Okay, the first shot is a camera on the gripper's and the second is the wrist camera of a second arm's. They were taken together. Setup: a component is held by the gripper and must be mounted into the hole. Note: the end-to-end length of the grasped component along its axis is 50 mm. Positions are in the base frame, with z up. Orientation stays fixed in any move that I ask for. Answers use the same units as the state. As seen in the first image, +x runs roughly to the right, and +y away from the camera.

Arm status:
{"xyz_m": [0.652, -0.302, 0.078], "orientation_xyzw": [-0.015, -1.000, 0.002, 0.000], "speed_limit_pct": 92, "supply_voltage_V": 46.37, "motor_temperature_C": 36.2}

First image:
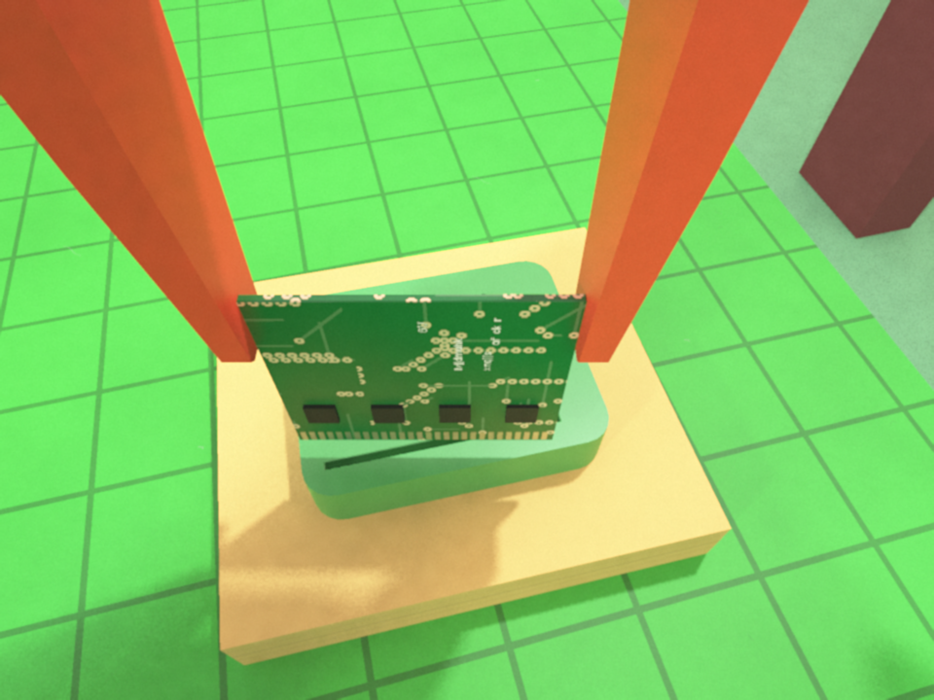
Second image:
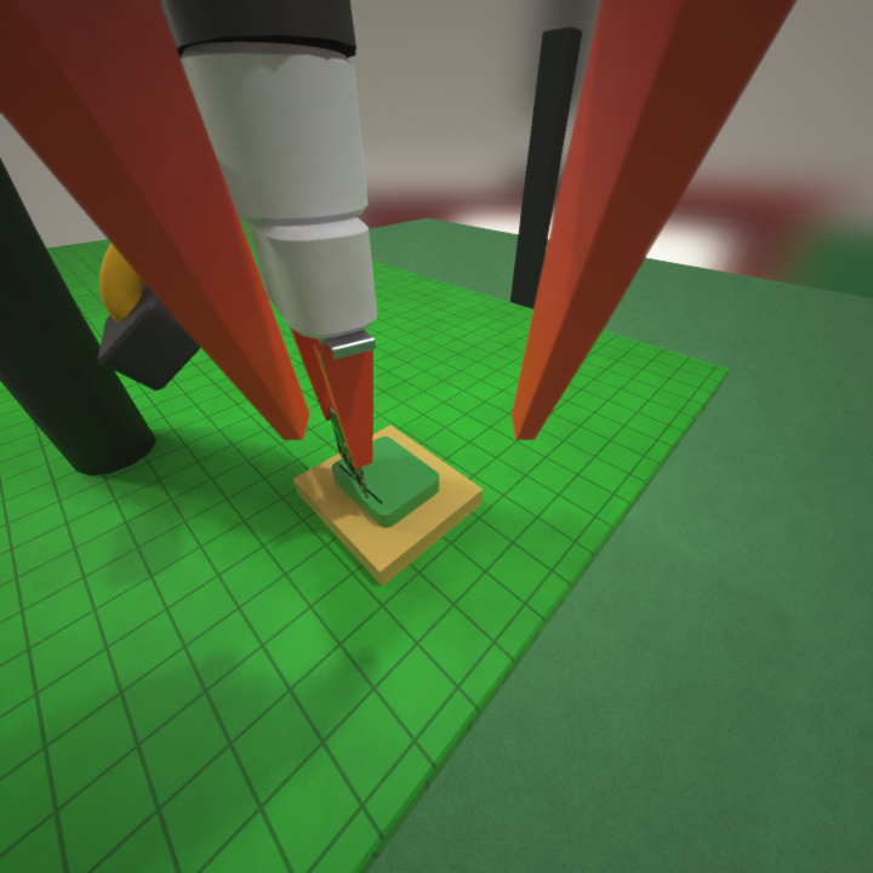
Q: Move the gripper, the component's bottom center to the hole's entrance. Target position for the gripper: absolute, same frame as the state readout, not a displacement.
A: [0.656, -0.299, 0.070]
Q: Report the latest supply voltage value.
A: 46.37 V
